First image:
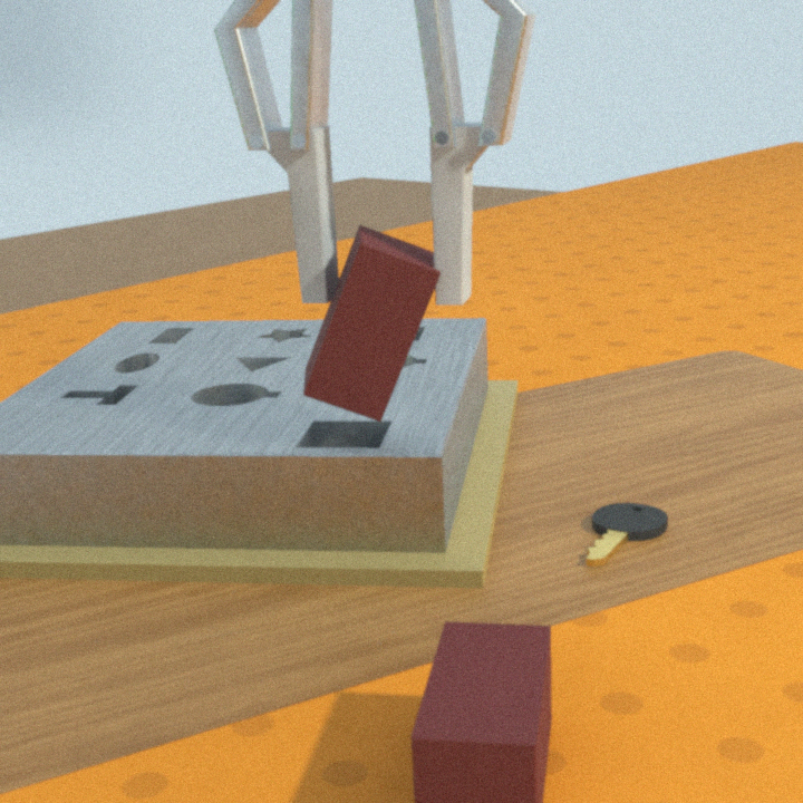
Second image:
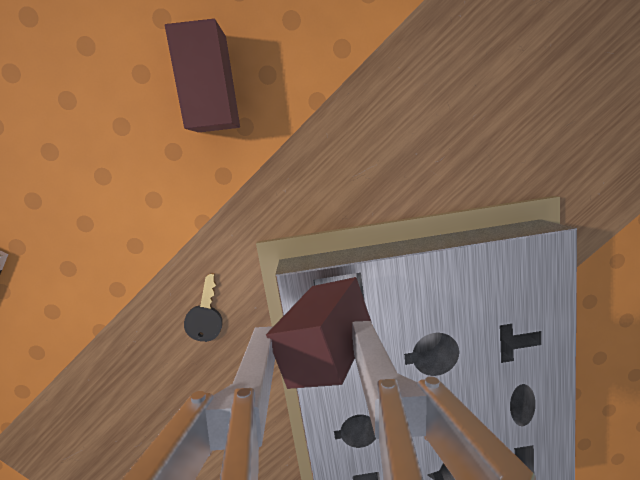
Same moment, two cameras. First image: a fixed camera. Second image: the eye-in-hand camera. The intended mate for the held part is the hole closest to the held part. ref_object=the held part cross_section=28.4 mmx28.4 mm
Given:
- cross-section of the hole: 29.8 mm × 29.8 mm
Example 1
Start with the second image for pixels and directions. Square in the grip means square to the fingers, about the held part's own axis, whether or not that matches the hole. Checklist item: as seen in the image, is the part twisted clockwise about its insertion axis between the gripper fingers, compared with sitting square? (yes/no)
No
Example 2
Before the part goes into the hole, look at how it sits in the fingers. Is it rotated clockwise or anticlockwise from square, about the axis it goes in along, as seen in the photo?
It's rotated anticlockwise from square.
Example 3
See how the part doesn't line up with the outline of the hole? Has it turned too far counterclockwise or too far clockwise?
counterclockwise
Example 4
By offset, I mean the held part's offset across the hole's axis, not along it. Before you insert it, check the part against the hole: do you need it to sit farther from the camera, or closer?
Farther
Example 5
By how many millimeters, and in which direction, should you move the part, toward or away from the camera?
3 mm away from the camera
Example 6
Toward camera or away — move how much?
3 mm away from the camera.
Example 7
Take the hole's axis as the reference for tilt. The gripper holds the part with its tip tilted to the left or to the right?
The tip is tilted to the right.
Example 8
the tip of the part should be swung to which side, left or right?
left
